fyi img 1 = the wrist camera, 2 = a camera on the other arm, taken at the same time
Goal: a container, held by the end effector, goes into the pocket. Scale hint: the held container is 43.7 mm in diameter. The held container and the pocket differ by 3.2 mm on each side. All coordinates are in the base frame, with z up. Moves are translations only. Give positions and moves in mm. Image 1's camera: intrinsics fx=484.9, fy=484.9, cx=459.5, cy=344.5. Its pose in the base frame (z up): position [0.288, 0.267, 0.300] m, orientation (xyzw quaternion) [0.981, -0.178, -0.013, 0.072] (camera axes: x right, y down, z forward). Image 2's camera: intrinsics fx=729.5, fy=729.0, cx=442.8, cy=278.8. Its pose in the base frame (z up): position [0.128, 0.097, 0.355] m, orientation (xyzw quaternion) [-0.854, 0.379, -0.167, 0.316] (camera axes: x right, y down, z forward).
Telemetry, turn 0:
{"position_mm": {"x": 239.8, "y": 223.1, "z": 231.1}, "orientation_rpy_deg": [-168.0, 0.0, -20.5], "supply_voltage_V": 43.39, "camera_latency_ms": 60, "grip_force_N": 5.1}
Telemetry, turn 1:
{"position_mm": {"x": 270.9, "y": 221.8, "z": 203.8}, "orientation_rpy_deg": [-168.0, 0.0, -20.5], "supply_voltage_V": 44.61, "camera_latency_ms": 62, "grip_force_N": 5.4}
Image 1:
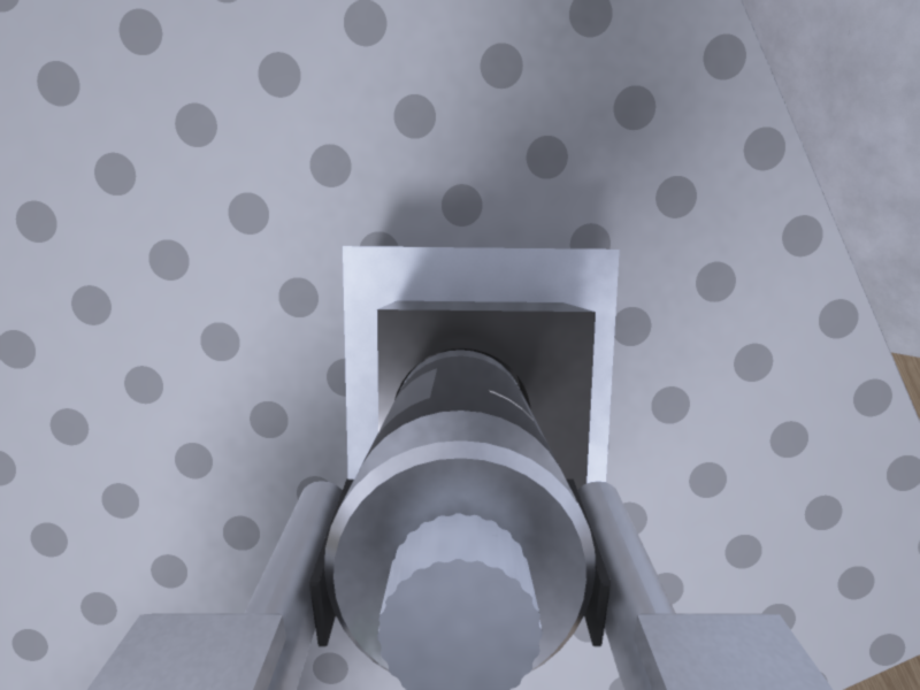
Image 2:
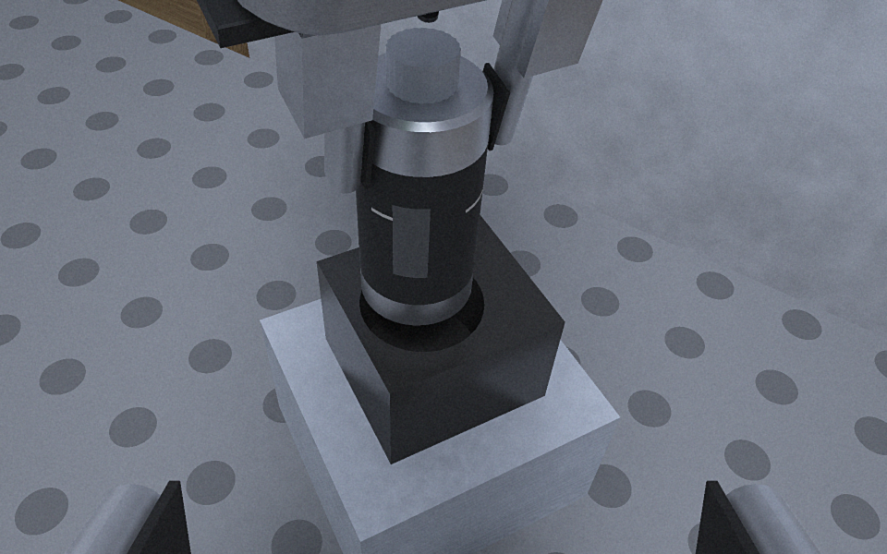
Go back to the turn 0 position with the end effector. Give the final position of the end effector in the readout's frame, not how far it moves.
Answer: {"x": 239.8, "y": 223.1, "z": 231.1}
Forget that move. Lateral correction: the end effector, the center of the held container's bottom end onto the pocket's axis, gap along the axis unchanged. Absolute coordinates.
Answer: {"x": 270.1, "y": 217.9, "z": 203.8}
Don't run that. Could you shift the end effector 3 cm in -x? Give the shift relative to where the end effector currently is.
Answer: {"x": -30.0, "y": 0.0, "z": 0.0}
